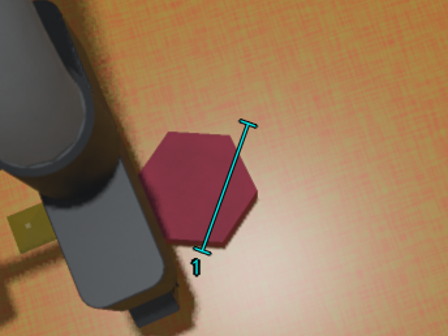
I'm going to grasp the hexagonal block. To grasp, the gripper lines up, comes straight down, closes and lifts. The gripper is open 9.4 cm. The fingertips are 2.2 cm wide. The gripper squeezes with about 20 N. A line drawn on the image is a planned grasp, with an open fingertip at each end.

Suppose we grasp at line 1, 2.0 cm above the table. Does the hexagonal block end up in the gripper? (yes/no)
yes
